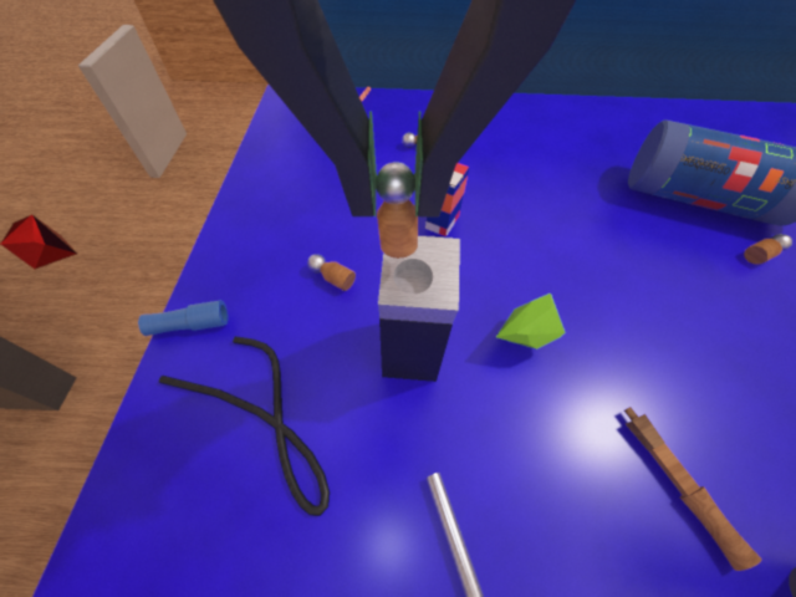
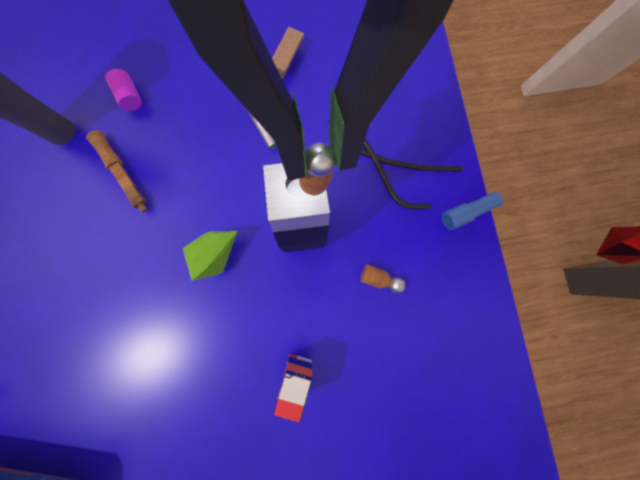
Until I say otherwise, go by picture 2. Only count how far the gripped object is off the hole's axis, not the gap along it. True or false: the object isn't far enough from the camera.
True

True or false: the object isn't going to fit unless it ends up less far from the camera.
False

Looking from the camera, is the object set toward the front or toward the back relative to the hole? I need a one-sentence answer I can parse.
It is set toward the front.

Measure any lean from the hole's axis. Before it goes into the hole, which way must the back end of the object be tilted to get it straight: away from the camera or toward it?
The back end must be tilted 13° away from the camera.

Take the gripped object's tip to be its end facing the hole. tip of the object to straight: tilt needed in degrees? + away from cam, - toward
-13°

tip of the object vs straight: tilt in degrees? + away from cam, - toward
+13°

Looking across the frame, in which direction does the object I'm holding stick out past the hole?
To the right.

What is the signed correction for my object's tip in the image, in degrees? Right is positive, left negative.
5°

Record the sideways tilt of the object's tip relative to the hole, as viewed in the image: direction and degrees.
Left, 5°
